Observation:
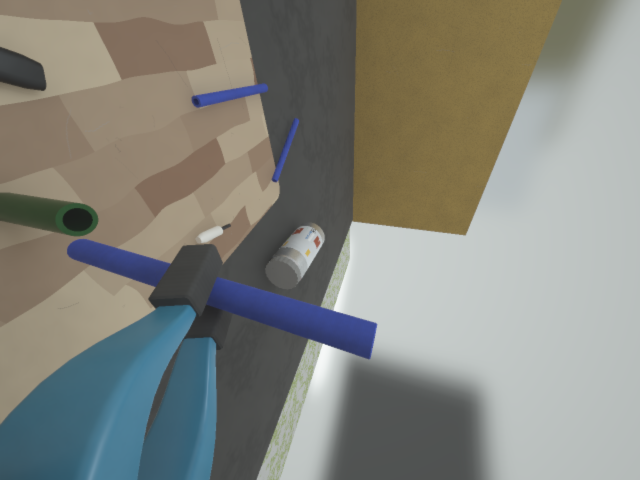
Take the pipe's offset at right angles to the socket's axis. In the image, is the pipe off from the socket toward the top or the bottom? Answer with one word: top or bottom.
bottom

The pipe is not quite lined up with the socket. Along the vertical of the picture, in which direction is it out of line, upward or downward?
Downward

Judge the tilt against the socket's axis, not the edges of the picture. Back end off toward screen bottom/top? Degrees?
Toward screen bottom, 3°

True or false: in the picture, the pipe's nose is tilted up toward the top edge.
True

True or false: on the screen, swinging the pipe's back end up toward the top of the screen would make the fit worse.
False
